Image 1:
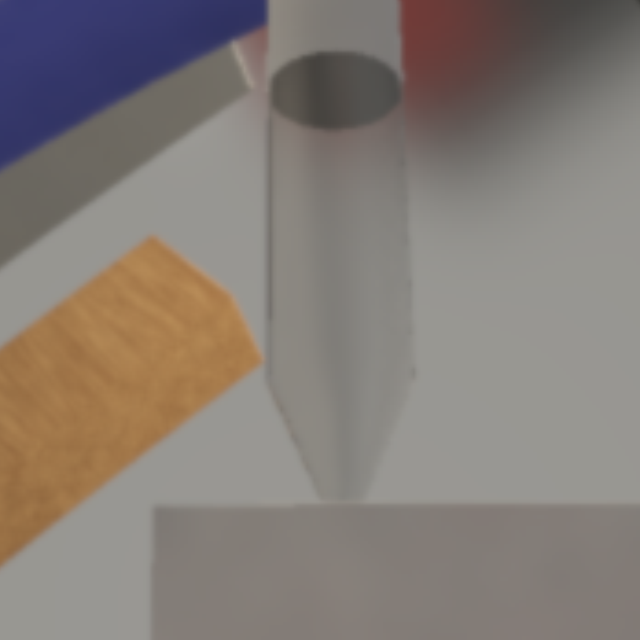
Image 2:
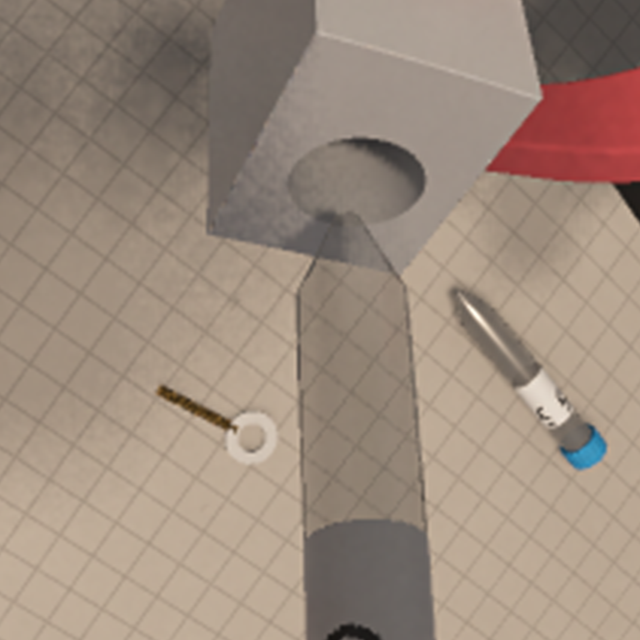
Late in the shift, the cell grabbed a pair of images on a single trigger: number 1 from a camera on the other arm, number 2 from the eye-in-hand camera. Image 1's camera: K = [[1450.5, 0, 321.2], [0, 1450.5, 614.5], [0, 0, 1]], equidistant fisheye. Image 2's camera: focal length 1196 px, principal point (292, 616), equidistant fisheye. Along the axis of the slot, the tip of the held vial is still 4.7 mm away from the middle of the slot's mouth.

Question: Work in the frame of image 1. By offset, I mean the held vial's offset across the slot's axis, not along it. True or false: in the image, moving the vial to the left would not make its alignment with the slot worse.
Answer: False

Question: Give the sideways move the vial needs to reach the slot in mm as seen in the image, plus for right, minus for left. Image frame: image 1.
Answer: +1.4 mm
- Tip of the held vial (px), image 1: (343, 505)
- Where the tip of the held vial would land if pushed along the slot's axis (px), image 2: (344, 189)
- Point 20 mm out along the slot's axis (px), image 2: (366, 325)
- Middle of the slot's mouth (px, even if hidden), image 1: (361, 558)
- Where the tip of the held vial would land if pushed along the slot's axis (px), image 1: (344, 562)
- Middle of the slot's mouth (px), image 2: (356, 183)

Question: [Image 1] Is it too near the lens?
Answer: No

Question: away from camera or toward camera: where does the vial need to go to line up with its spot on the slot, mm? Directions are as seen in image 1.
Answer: toward camera, 0.9 mm
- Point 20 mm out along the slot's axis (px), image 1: (356, 328)
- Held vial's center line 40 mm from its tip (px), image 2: (365, 541)
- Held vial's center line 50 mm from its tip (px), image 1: (333, 12)
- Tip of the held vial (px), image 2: (346, 220)
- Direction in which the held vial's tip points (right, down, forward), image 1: [0.01, 0.96, -0.28]
